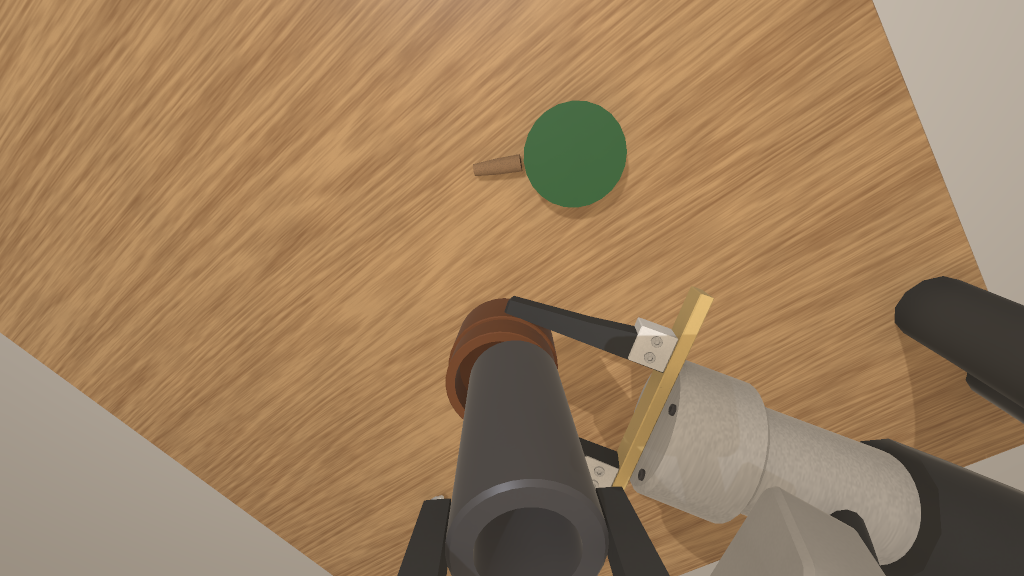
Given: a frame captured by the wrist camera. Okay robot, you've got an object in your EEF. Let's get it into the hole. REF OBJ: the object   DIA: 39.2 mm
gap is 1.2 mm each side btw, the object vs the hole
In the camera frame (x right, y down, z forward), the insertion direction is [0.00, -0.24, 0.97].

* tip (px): (514, 382)
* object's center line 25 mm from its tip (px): (517, 414)
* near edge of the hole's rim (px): (504, 341)
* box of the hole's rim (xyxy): [455, 341, 548, 426]
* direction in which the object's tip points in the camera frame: [-0.06, -0.24, 0.97]
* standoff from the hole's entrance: 2 mm
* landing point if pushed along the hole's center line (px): (514, 379)
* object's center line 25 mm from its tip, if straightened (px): (513, 414)
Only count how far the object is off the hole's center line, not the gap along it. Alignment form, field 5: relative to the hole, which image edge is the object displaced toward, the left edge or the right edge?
Right edge
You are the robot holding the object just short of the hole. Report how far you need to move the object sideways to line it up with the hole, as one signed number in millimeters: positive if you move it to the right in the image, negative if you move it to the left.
-6 mm
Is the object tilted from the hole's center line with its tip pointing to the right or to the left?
left
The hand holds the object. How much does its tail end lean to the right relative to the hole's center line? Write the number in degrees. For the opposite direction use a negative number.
+3
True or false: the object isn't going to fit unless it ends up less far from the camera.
False
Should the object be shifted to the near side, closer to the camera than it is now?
No
